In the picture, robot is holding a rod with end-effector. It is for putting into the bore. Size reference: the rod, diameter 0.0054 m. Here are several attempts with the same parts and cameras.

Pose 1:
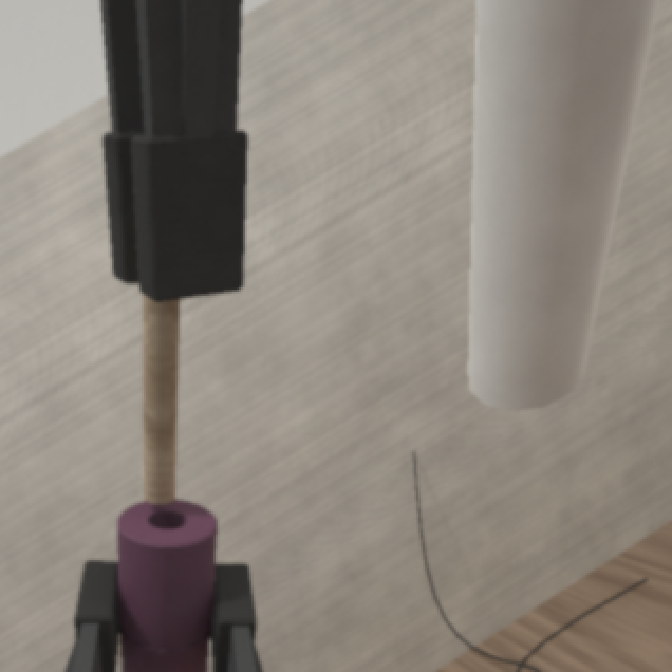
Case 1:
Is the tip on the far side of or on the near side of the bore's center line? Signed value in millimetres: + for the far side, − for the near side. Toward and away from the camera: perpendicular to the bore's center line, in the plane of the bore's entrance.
4.3
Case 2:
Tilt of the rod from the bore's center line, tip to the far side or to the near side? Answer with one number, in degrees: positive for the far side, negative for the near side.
0
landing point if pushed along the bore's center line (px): [159, 508]

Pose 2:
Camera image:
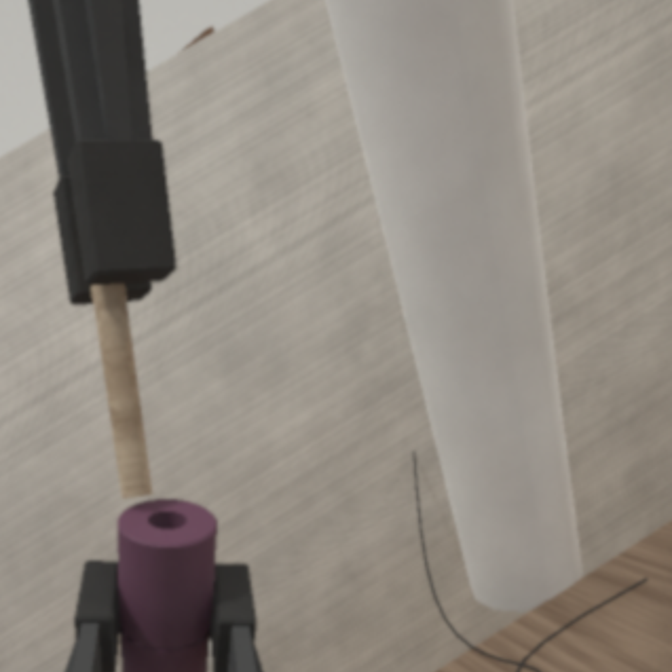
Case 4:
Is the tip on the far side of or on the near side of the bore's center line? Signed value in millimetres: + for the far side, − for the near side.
5.4
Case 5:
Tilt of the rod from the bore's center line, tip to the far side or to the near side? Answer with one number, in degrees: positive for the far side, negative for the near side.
-23
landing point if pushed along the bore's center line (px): [137, 505]
